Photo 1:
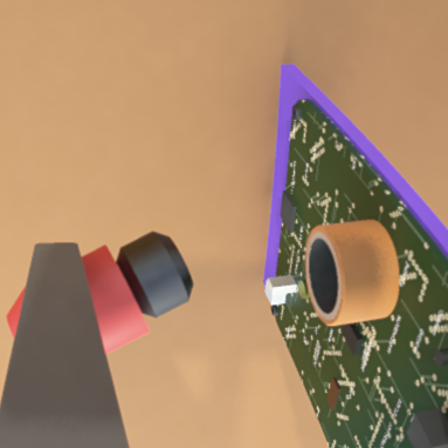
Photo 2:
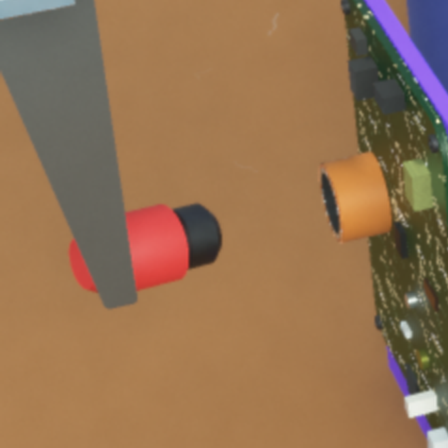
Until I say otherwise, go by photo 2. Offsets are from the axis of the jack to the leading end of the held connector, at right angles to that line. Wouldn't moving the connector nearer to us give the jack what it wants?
Yes
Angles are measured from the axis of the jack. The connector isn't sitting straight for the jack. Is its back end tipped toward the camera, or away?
Toward
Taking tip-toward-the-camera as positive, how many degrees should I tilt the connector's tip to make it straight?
20 degrees
